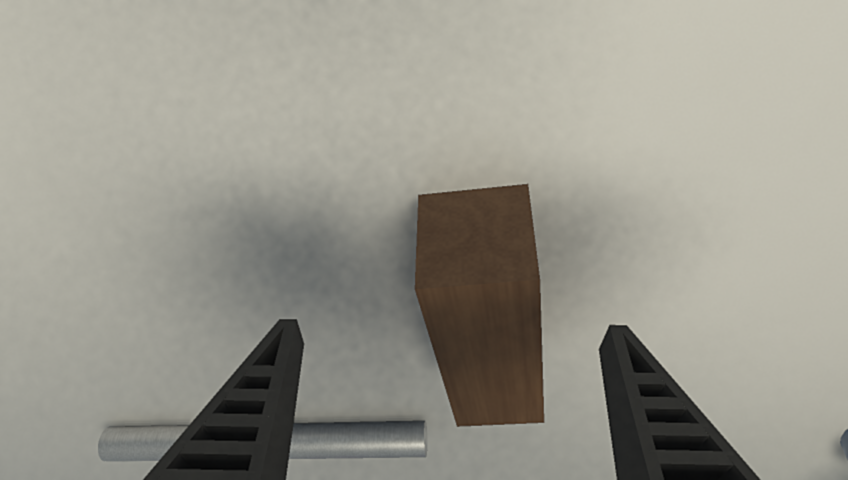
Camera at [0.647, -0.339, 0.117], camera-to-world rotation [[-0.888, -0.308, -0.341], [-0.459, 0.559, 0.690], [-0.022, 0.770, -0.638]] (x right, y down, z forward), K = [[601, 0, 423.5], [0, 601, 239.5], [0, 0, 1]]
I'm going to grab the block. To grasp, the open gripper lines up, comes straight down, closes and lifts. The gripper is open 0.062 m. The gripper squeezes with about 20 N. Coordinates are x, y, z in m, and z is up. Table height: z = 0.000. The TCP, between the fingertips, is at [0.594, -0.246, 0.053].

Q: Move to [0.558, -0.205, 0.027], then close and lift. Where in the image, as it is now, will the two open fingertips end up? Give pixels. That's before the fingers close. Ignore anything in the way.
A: [388, 349] and [596, 353]

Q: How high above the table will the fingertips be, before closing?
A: 0.027 m

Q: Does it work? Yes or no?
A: Yes
